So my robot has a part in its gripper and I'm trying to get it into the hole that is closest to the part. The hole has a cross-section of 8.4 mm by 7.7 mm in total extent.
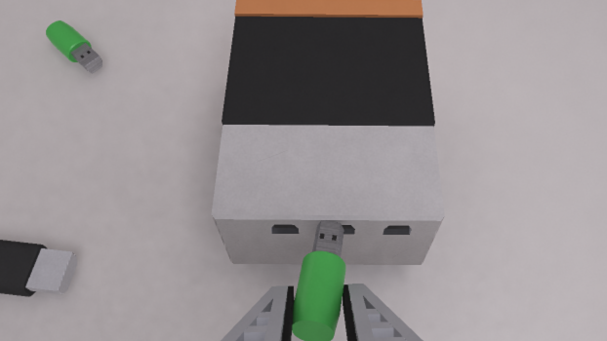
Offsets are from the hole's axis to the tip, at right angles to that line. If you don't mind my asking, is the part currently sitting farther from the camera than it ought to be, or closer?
closer
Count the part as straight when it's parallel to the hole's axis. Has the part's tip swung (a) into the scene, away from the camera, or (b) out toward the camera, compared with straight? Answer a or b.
a
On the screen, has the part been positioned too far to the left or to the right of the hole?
It has been positioned too far to the left.
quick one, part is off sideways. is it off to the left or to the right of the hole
to the left
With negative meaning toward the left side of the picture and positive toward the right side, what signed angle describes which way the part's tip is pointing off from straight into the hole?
+8°
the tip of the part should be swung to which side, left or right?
left
